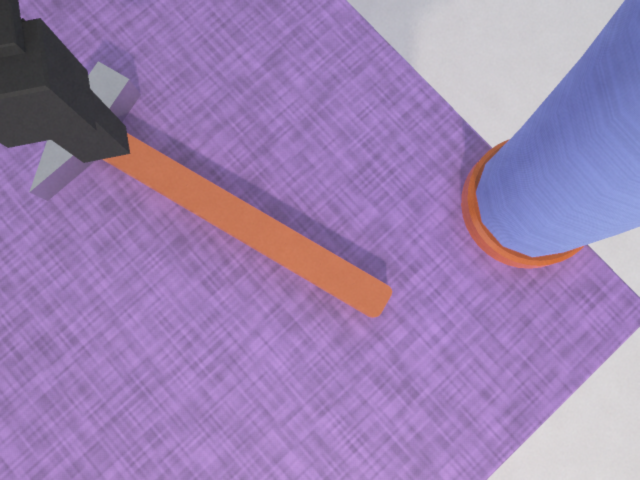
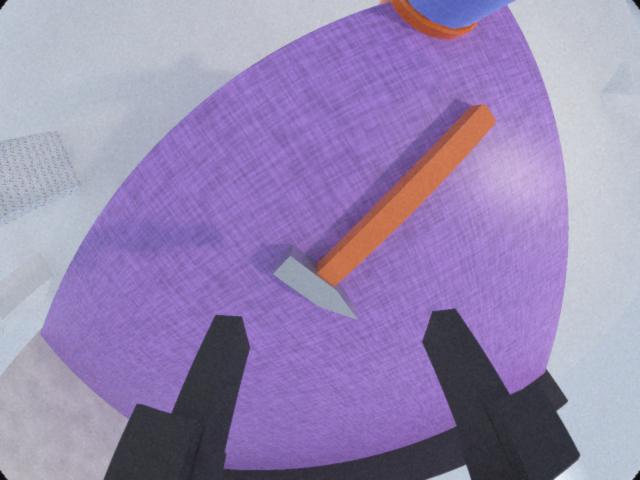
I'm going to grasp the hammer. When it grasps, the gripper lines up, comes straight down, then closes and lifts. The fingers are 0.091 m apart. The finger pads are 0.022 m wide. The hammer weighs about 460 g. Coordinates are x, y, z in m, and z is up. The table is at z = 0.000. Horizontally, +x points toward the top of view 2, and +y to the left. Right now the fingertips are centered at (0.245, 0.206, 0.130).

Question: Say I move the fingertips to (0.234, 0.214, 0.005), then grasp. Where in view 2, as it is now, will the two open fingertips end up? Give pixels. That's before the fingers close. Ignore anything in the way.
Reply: (272, 245) and (366, 245)

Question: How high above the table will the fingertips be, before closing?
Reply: 0.005 m

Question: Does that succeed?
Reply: No

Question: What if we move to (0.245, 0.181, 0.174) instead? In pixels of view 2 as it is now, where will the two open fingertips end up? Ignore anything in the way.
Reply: (288, 413) and (502, 381)

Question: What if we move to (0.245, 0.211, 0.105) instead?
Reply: (248, 300) and (404, 298)

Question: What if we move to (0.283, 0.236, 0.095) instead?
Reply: (203, 234) and (364, 232)

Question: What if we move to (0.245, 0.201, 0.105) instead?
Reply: (264, 300) and (418, 296)
